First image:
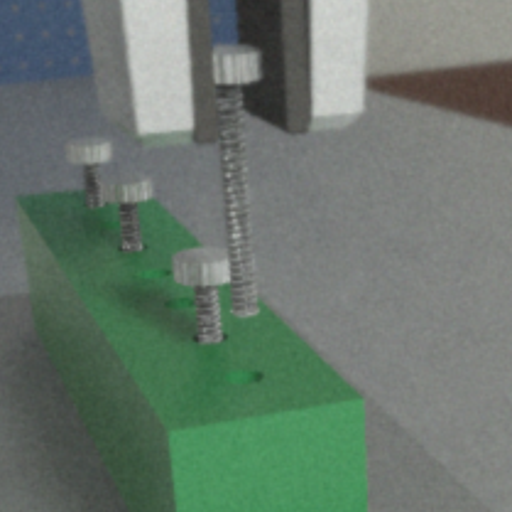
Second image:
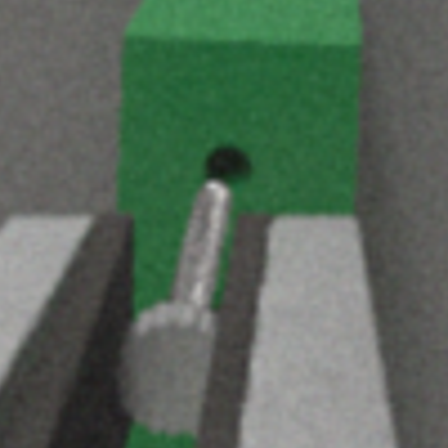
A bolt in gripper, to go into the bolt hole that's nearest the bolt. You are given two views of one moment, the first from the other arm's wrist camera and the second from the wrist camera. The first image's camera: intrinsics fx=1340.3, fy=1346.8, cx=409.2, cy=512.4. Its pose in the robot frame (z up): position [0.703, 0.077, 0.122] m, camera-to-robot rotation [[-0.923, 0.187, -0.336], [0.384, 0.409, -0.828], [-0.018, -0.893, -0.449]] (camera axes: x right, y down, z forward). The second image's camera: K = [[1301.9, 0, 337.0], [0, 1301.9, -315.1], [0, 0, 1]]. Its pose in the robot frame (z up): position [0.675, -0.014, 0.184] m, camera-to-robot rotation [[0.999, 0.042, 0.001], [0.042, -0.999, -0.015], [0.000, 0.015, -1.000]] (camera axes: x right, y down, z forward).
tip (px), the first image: [245, 312]
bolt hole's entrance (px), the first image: [244, 377]
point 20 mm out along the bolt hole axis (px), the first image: [230, 196]
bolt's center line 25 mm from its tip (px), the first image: [227, 72]
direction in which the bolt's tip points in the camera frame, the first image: [0.02, 0.89, 0.45]
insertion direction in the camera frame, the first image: [0.02, 0.89, 0.45]
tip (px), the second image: [213, 200]
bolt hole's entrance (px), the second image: [227, 169]
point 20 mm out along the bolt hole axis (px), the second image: [204, 275]
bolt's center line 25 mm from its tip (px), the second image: [176, 360]
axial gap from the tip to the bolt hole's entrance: 7.4 mm
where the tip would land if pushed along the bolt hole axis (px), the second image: [221, 165]
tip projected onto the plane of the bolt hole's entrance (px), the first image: [250, 377]
